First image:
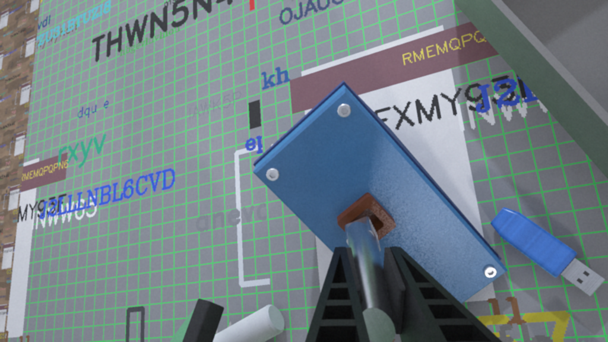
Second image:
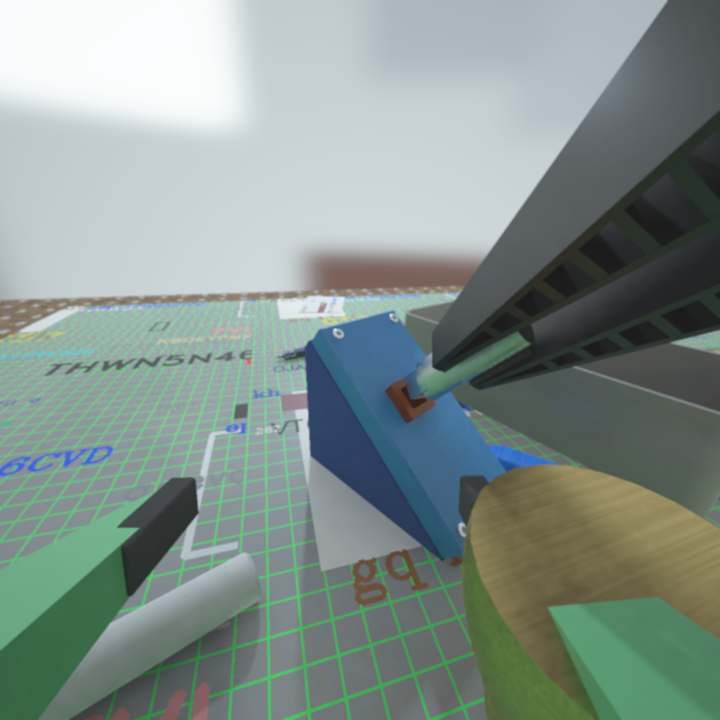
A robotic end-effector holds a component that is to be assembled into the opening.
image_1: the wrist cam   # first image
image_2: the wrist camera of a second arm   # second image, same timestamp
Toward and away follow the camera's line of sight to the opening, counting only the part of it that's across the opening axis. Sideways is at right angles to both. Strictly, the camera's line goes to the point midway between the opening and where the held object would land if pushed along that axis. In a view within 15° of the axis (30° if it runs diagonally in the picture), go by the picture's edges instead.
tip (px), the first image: [360, 230]
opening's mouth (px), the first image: [366, 224]
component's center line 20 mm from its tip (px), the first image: [366, 261]
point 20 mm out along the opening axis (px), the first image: [373, 248]
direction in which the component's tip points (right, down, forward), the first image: [0.02, -0.40, 0.92]
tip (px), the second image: [416, 387]
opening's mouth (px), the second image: [414, 394]
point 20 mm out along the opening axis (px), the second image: [446, 370]
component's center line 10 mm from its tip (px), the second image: [431, 377]
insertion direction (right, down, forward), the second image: [-0.48, 0.51, 0.72]
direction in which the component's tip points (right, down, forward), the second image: [-0.47, 0.42, 0.78]
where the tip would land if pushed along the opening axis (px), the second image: [408, 392]
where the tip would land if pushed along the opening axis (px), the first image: [359, 224]
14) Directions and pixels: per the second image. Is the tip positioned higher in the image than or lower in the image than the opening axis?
higher
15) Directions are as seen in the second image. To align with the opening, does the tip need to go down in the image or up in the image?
down
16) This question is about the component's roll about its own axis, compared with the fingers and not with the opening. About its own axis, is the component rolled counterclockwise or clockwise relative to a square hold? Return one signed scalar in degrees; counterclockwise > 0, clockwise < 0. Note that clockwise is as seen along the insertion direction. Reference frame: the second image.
+27
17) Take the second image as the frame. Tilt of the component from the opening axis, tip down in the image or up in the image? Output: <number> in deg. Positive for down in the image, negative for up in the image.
-4
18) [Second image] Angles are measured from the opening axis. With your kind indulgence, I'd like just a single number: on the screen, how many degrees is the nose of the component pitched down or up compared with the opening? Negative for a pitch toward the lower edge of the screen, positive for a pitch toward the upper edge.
+4°
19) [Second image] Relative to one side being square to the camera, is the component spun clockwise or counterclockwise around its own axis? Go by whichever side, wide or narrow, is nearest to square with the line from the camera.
clockwise
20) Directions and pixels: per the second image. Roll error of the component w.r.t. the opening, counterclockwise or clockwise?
clockwise
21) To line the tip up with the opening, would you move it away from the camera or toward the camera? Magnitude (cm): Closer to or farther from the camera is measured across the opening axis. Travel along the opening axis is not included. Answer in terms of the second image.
0.18 cm away
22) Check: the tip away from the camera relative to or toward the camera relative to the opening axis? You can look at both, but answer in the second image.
toward
